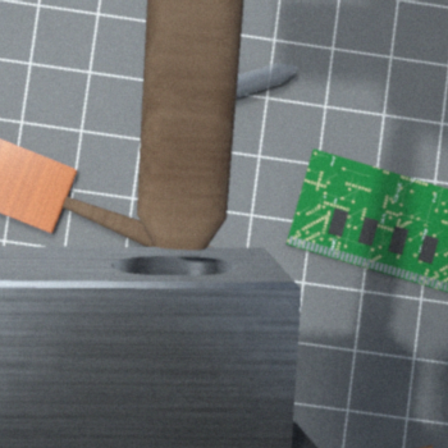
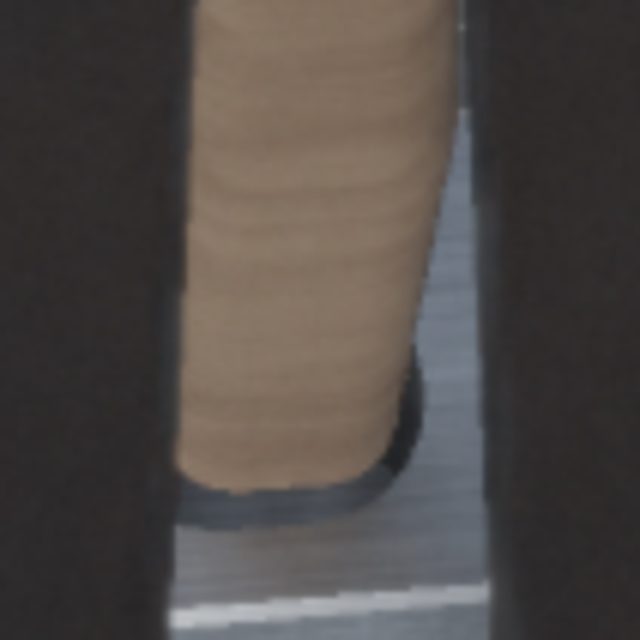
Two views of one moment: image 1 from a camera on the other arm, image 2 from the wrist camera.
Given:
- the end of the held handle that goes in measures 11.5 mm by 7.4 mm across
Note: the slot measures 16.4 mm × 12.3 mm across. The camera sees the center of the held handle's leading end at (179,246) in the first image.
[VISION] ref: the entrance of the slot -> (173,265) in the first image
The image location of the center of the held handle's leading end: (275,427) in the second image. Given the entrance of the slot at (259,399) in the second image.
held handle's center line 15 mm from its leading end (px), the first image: (187,127)
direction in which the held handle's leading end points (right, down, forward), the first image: [-0.05, 0.96, 0.26]
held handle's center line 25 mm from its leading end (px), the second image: (288,288)
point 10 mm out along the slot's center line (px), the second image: (254,347)
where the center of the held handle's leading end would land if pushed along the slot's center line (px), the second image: (277,441)
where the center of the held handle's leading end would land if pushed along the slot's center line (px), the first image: (179,268)

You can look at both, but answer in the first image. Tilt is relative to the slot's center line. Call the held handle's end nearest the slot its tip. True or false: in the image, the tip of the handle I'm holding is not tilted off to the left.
False

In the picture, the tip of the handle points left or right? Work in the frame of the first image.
left

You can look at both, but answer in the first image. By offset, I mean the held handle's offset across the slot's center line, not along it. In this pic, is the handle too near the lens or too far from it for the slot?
Too near
